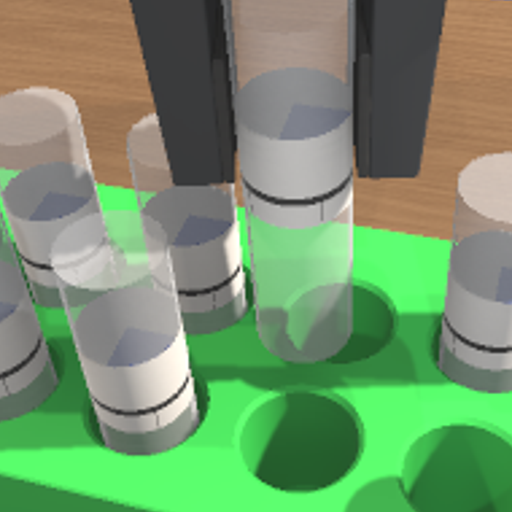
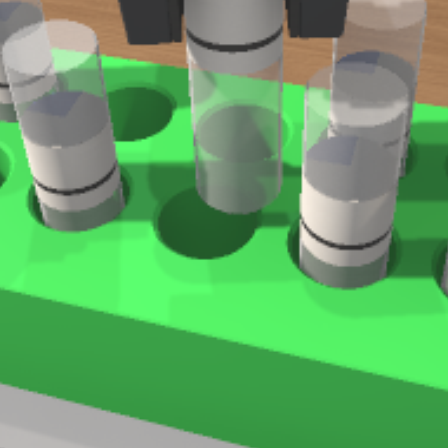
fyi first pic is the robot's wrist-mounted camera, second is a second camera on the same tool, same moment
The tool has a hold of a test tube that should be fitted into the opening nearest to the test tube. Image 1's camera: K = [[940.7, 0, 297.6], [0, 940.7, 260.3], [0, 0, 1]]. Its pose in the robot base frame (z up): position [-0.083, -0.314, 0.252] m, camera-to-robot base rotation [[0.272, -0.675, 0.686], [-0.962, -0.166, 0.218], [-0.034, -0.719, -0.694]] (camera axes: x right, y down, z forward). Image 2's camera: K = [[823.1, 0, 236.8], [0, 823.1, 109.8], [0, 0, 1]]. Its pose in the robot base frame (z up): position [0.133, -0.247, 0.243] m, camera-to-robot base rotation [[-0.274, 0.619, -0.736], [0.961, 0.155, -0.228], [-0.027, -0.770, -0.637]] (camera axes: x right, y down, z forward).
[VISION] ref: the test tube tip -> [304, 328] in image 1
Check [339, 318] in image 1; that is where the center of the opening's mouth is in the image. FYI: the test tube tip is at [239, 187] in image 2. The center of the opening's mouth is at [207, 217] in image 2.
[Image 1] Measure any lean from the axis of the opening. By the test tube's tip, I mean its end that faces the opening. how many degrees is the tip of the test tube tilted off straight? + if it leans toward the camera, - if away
-2°
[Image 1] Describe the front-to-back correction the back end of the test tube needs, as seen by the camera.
Leaning away from the camera
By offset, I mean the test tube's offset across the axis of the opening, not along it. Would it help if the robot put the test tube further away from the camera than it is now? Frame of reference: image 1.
Yes
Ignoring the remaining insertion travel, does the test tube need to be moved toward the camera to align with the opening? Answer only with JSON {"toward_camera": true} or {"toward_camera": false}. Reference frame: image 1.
{"toward_camera": false}
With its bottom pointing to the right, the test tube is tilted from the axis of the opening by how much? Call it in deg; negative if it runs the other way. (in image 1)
0
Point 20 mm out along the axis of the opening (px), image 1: [339, 236]
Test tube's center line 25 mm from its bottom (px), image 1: [299, 226]
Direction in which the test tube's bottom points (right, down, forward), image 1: [0.04, 0.69, 0.72]
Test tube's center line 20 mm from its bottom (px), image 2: [236, 105]
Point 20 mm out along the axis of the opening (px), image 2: [201, 140]
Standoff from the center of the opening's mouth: 3 mm
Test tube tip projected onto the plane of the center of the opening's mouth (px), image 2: [239, 197]
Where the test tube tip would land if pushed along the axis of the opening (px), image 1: [305, 339]
